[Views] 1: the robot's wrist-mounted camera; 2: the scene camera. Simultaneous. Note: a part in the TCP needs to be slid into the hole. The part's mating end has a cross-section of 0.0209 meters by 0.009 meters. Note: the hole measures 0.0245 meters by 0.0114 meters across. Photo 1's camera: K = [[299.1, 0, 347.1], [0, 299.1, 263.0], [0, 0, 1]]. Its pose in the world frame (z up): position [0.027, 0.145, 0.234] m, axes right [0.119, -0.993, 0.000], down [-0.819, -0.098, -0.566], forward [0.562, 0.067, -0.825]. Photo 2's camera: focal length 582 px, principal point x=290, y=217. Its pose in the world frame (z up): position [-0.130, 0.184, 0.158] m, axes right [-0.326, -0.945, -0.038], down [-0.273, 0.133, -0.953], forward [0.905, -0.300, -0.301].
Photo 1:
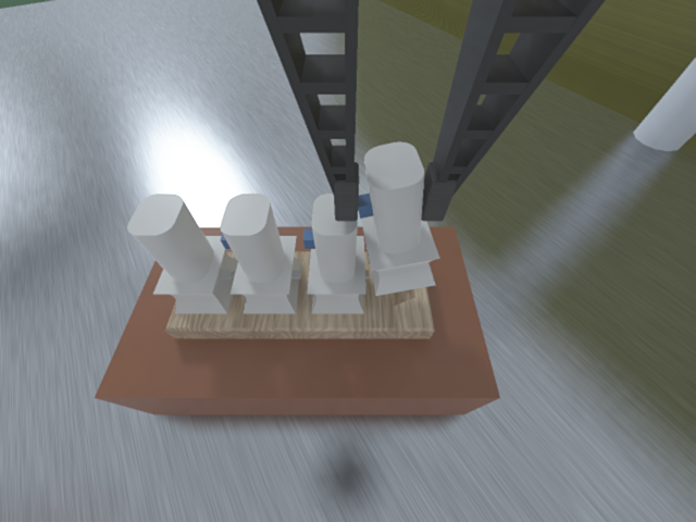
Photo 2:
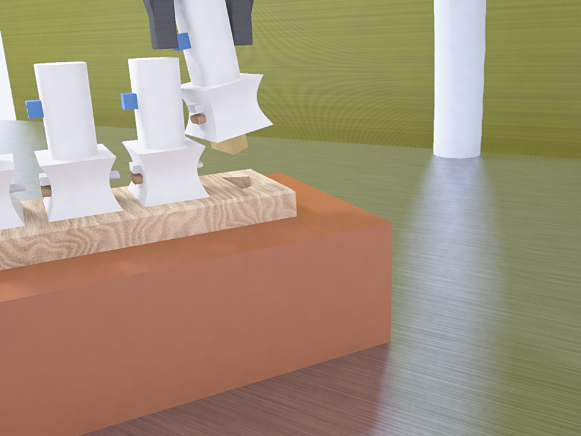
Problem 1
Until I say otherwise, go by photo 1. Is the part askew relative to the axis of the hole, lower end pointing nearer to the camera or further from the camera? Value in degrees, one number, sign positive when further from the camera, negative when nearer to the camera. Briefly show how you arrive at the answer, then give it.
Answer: If it were straight, the part would be seen about 35° from end-on
It's seen about 32° from end-on
Its top leans 35 - 32 = 3° nearer to the camera, so its lower end points further from the camera
Final answer: +3

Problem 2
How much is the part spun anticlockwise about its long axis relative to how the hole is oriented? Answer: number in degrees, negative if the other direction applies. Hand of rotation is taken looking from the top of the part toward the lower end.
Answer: +6

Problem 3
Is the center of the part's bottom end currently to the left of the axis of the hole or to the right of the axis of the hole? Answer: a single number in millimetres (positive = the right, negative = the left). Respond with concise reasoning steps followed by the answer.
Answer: Lower end at x=398, y=269, hole at x=402, y=284
Gap along the axis ≈ 14.9 mm
Pushed straight in, it lands at x=394, y=285
Its miss has a component of 8.1 px to the left
Scale that way ≈ 1.94 px/mm
Offset = 8.1 / 1.94 = 4.2 mm
Final answer: -4.2
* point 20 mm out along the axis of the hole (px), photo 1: x=409, y=263
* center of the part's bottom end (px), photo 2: x=231, y=148
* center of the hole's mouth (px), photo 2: x=243, y=181
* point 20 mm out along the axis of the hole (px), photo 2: x=240, y=135
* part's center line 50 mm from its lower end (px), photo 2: x=203, y=26
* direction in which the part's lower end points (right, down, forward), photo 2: [0.18, 0.91, 0.37]
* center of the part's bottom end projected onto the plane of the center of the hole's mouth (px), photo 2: x=234, y=182
